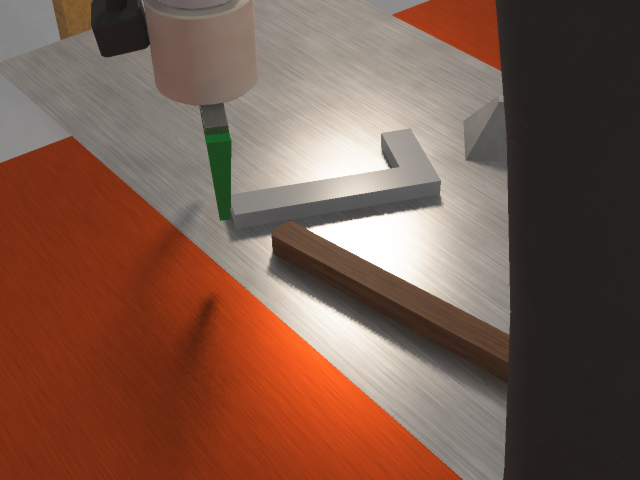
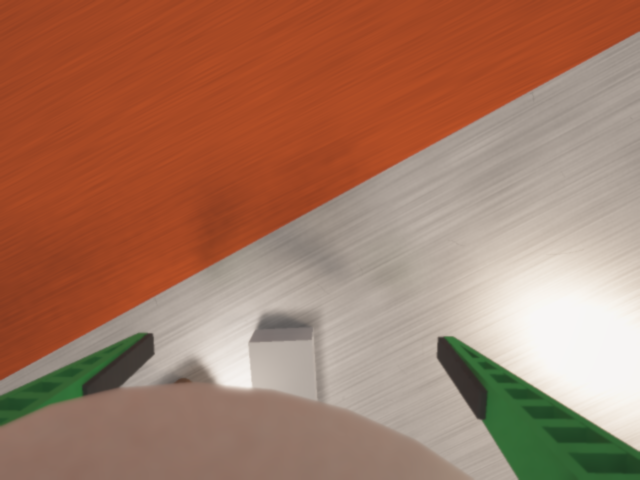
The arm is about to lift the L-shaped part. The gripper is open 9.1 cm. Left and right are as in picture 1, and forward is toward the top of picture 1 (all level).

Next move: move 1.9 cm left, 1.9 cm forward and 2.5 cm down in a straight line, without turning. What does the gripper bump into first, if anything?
Nothing
